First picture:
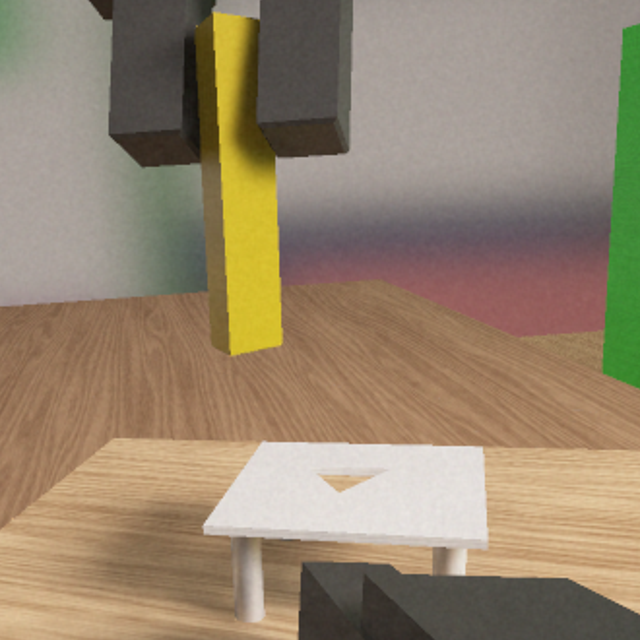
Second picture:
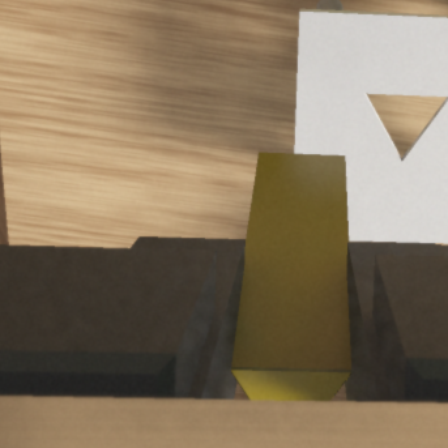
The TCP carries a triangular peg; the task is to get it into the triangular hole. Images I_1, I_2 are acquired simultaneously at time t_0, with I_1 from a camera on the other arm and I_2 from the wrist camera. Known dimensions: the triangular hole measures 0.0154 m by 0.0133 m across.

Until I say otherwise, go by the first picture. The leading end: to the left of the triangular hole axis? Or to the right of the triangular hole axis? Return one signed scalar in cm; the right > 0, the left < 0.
-1.79
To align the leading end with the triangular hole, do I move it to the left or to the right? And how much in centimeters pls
Right, 1.79 cm
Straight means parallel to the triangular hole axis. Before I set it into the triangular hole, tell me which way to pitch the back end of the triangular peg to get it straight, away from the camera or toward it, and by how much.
Toward the camera by 2°
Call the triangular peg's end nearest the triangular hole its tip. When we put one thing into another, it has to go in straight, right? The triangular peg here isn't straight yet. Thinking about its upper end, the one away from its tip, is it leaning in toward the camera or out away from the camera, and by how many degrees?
Out away from the camera, 2 degrees.
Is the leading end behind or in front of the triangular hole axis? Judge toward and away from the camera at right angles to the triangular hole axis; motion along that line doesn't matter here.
Behind
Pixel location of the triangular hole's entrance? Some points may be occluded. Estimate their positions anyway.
[345, 475]
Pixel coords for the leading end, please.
[241, 349]
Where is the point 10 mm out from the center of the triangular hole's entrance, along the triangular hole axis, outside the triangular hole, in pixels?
[344, 422]
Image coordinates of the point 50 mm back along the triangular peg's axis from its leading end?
[226, 51]
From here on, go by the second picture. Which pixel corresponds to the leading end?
[301, 175]
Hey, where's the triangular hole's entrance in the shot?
[405, 117]
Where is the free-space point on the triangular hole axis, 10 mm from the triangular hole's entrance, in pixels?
[410, 142]
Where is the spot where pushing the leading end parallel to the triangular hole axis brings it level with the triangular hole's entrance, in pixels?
[303, 113]
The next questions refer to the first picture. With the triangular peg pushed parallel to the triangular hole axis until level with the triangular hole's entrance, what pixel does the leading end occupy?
[247, 472]
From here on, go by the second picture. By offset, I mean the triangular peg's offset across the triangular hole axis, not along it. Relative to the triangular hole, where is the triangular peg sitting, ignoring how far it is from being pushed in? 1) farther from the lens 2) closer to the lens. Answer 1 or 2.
2
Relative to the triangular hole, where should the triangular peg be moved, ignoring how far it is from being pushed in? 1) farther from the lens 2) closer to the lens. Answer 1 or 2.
1
